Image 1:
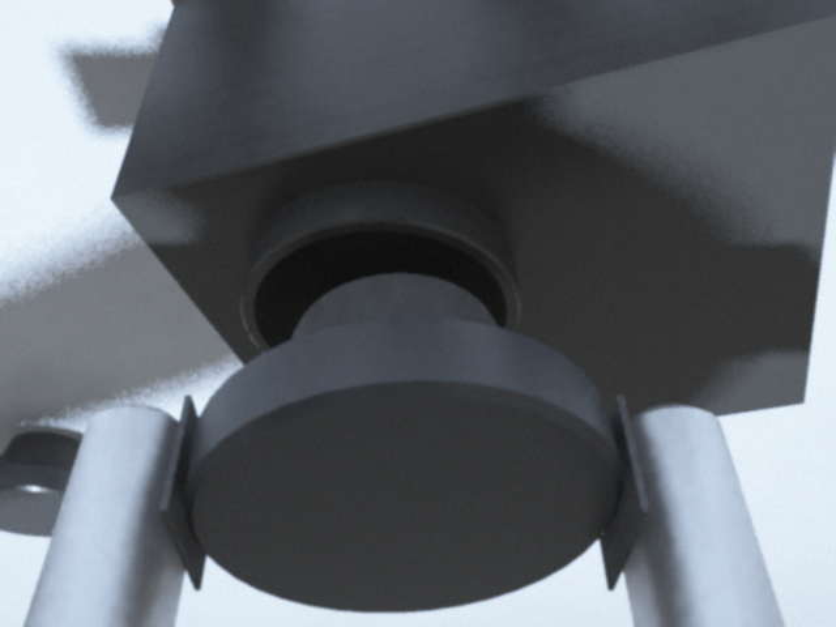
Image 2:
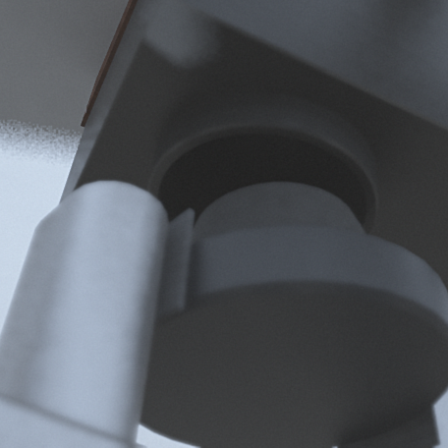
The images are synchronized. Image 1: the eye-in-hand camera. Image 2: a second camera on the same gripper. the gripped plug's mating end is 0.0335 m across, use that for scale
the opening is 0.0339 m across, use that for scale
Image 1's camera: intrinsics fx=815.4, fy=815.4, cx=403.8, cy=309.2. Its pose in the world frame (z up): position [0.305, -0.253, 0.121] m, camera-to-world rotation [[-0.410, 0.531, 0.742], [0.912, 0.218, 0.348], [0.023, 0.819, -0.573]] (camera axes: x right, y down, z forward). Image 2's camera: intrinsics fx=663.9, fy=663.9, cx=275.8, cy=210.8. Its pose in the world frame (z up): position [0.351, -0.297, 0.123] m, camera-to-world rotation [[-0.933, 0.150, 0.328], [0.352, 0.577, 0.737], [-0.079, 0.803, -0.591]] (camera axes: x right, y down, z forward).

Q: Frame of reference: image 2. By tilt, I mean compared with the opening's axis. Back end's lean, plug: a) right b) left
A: a

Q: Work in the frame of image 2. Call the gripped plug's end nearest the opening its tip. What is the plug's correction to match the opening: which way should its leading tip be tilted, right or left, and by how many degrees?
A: Right, 5 degrees

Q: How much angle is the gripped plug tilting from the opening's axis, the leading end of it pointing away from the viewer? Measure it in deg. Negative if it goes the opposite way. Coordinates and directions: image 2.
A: 1

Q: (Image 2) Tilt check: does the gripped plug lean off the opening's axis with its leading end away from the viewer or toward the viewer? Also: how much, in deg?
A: 1 degree away

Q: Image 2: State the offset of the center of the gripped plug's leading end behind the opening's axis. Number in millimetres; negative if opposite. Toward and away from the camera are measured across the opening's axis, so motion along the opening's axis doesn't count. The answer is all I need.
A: 0
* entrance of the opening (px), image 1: (380, 319)
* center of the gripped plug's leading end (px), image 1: (395, 346)
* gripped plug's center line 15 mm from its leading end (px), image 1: (401, 443)
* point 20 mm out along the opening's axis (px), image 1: (377, 451)
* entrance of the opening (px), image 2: (262, 210)
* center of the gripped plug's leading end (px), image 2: (275, 239)
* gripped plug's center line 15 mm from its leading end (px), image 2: (281, 320)
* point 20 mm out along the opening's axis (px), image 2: (254, 316)
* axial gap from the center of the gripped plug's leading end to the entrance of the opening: 5 mm
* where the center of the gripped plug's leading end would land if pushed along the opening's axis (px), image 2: (277, 212)
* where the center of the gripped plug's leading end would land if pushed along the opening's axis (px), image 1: (395, 313)

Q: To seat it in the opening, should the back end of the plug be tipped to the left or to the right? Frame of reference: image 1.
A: left

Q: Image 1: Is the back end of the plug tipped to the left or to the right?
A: right
